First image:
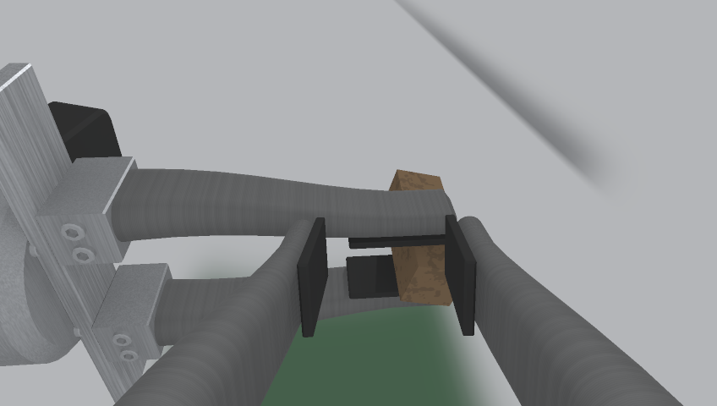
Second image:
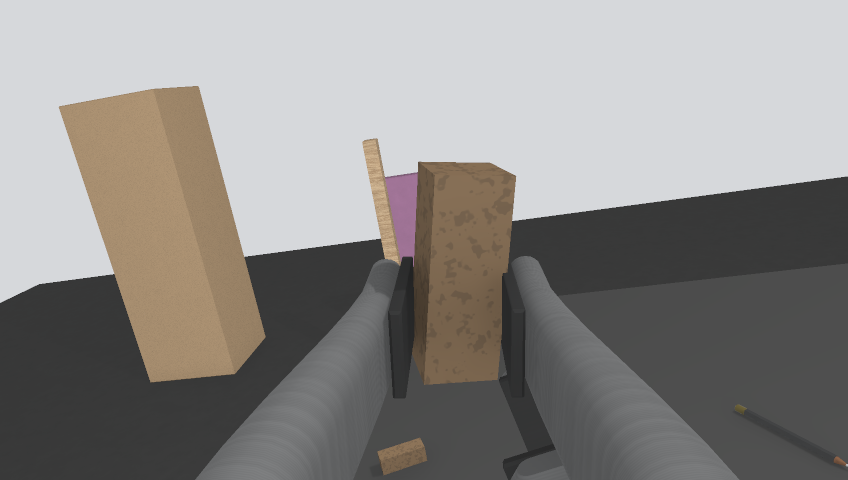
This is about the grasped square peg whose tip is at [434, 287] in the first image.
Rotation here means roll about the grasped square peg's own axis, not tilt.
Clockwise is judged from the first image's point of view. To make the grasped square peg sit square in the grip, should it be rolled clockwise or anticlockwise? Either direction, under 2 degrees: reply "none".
Anticlockwise

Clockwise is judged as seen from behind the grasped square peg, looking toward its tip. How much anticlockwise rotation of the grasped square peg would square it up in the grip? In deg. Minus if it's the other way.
-14.2

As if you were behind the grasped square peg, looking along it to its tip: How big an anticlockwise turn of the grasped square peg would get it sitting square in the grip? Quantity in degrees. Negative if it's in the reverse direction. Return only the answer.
-14.2

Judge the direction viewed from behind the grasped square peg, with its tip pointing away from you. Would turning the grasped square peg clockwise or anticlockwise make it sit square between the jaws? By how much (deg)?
Clockwise, 14.2 degrees

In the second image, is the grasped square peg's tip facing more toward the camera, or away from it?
Away
